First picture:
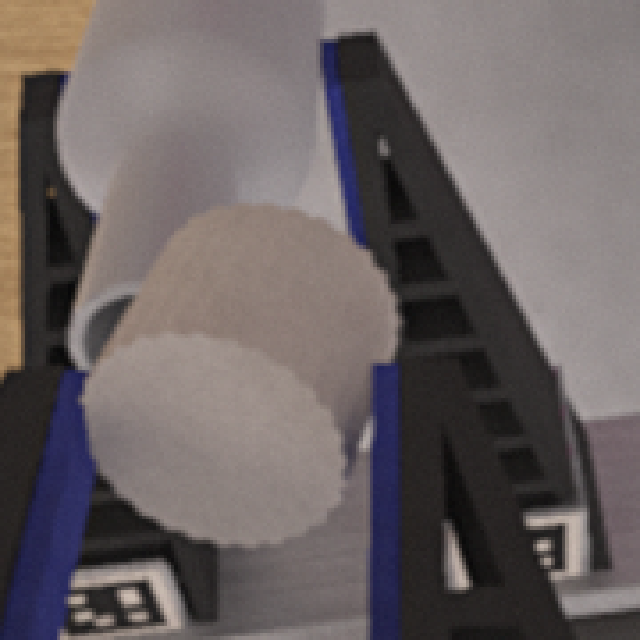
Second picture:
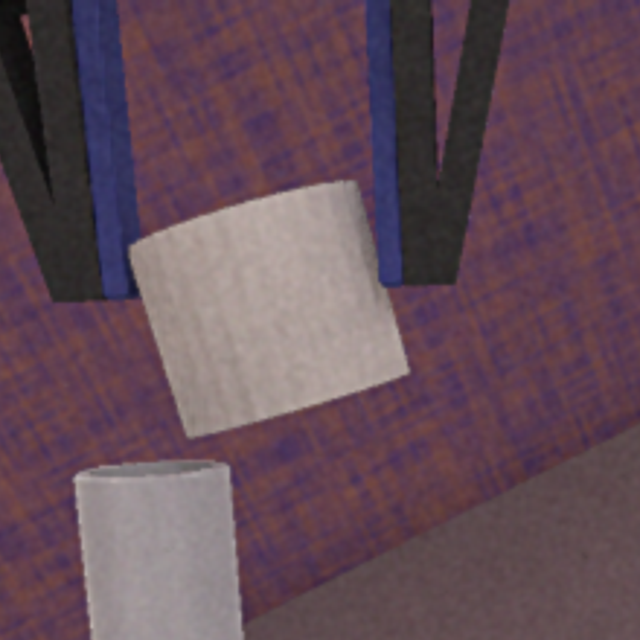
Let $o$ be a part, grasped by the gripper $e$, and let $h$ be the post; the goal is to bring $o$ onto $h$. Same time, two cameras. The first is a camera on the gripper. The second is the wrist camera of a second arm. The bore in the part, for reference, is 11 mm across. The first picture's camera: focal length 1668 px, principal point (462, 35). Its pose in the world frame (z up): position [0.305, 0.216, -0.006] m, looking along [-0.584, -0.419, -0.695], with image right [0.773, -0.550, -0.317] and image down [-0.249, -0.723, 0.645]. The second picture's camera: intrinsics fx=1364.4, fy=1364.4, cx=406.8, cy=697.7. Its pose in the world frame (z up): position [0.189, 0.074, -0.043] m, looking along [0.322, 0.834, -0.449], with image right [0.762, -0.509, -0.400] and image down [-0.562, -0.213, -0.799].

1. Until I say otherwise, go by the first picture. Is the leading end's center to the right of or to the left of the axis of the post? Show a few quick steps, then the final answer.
Leading end at (276, 306), post at (145, 344)
Gap along the axis ≈ 3.6 mm
Pushed straight on, it lands at (280, 273)
Its miss has a component of 122.5 px to the right
Scale that way ≈ 14.67 px/mm
Offset = 122.5 / 14.67 = 8.4 mm
So: right

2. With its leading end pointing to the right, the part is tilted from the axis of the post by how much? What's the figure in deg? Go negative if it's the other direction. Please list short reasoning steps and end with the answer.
Leading end at (276, 306)
10 mm back along its center line: (228, 407)
If it were straight, that would be at (266, 408)
The difference has a component of 37.2 px to the left
At about 16.5 px/mm, that's 37.2 / 16.5 = 2.3 mm
Its rear end leans asin(2.3 / 10) = 13° that way, so its leading end points to the right
So: +13

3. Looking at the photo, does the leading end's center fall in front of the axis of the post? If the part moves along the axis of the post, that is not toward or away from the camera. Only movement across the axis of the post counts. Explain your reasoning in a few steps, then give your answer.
The first picture: leading end at (276, 306), post at (145, 344)
The second picture: leading end at (298, 404), post at (152, 469)
Let g be the gap along the axis, d the offset away from the first picture's camera, and s the offset to the right in the first picture
s ≈ 8.4 mm
In the first picture it looks -3.9 mm out along the axis: 0.64 g + 0.77 d - 0.04 s = -3.9
In the second picture it looks 3.9 mm out along the axis: 0.99 g - 0.09 d - 0.04 s = 3.9
Solving: g = 3.6 mm, d = -7.6 mm
So: yes

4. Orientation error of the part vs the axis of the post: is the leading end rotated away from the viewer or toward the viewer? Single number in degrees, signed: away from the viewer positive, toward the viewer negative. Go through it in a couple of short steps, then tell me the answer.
If it were straight, the part would be seen about 38° from end-on
It's seen about 42° from end-on
Its rear end leans 42 - 38 = 4° away from the viewer, so its leading end points toward the viewer
So: -4
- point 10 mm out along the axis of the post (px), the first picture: (124, 444)
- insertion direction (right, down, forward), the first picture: [-0.04, -0.48, 0.88]
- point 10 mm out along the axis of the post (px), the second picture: (138, 318)
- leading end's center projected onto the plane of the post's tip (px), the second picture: (301, 454)

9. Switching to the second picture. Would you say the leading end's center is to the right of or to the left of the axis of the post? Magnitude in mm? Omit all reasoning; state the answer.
right, 10.5 mm

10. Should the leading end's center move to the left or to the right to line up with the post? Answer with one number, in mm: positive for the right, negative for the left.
-10.5
